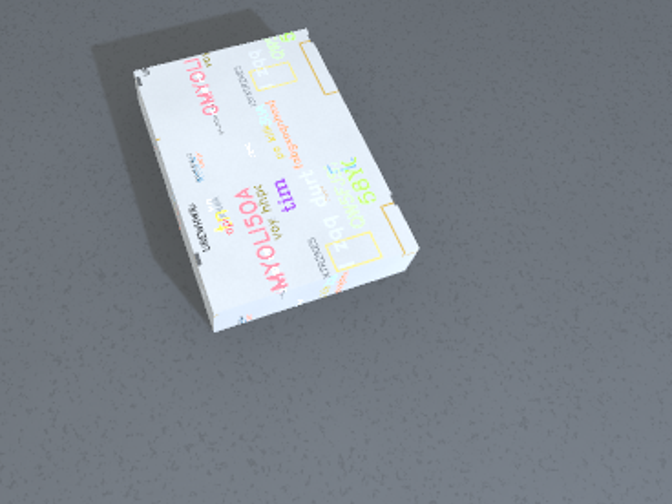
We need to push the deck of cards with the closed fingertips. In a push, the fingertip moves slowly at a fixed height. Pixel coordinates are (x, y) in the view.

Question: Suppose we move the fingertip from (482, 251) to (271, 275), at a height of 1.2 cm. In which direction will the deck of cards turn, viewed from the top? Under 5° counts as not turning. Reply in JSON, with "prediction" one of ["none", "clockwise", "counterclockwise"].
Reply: {"prediction": "clockwise"}
